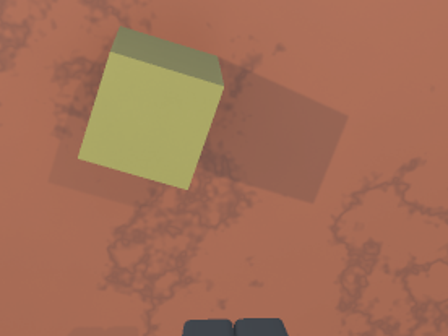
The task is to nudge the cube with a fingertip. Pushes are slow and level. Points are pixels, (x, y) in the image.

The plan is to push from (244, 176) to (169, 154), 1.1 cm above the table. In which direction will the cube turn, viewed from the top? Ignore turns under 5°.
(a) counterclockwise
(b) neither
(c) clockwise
c
